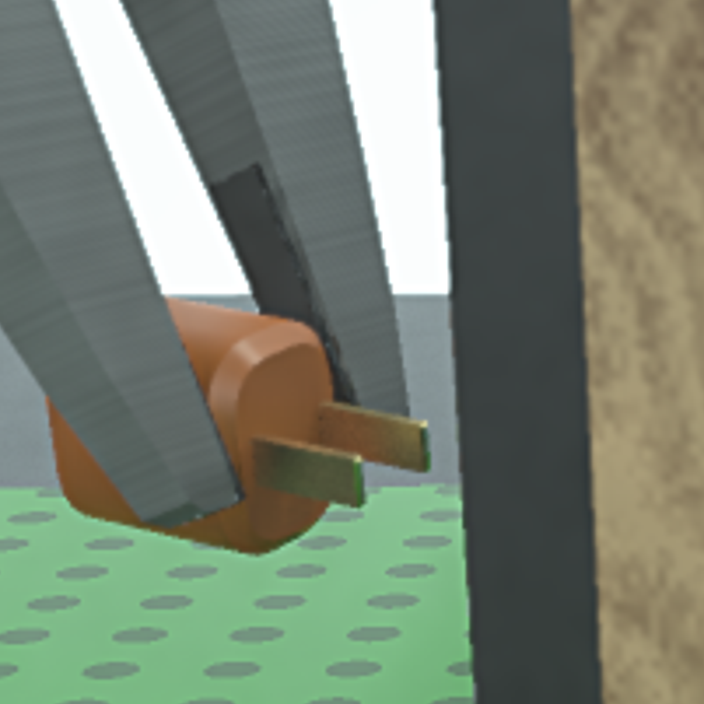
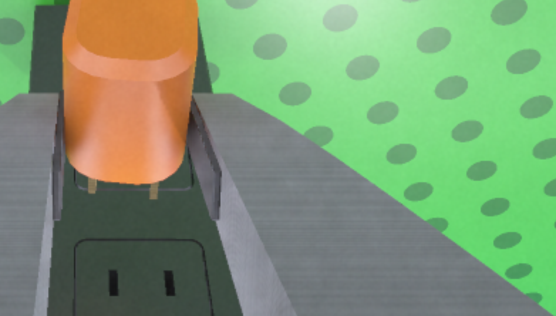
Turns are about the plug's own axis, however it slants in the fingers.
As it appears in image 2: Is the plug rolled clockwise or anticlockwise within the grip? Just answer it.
clockwise
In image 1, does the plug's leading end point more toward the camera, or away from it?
toward
